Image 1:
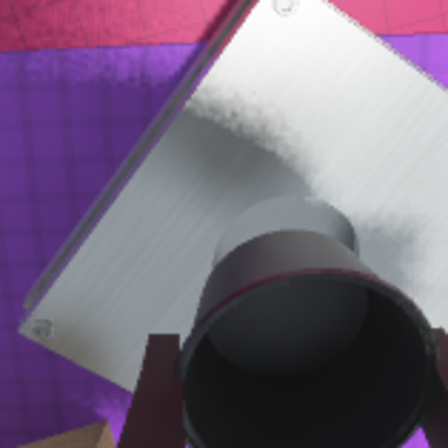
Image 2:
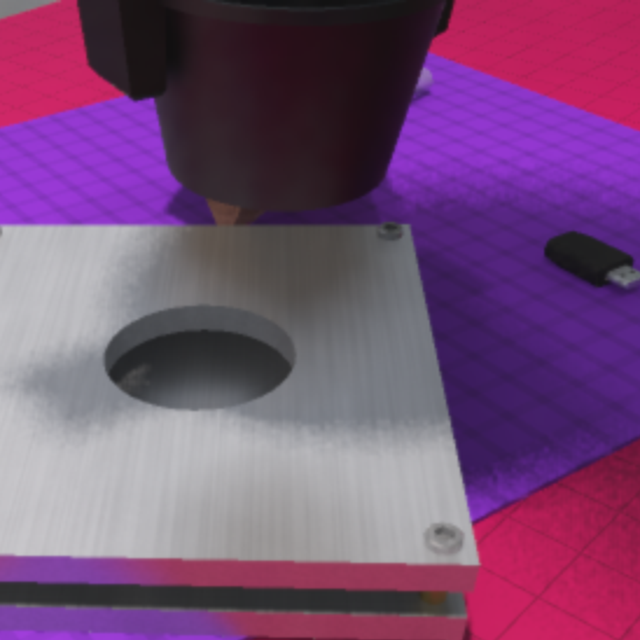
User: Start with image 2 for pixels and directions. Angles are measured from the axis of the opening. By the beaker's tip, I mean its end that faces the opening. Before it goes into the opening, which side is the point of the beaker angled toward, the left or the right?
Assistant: It's angled toward the left.
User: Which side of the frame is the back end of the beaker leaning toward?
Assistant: Right
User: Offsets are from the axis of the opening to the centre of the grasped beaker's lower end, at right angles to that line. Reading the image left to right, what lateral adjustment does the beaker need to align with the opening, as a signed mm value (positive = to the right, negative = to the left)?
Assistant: -15.3 mm
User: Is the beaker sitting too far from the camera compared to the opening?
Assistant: No
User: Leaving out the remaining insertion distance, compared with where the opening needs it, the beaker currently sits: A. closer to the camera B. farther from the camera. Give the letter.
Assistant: A
